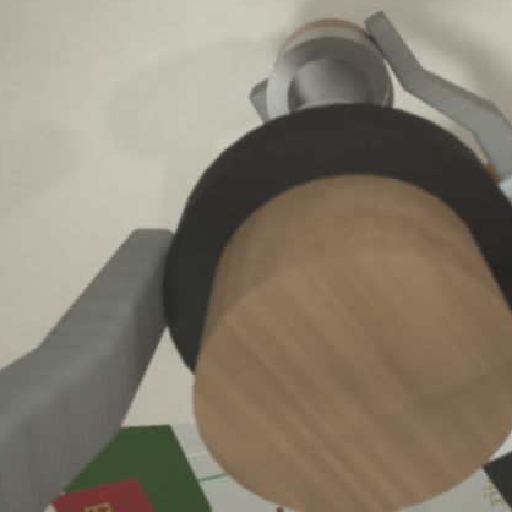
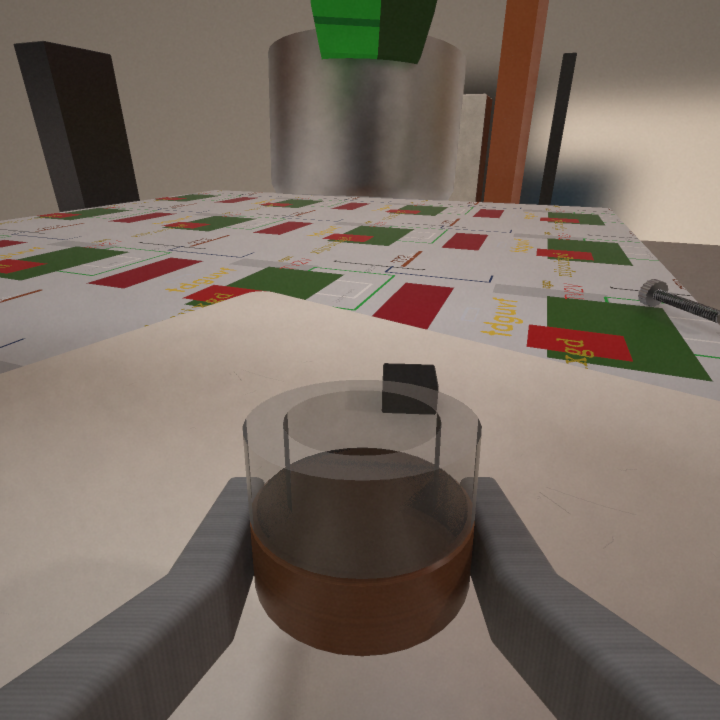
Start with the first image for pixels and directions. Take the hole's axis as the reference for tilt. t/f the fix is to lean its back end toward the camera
true
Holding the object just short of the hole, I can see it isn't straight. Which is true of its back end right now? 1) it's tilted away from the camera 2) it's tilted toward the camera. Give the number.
1
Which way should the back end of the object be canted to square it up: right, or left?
It should be canted left.
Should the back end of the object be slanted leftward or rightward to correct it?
It should be slanted leftward.
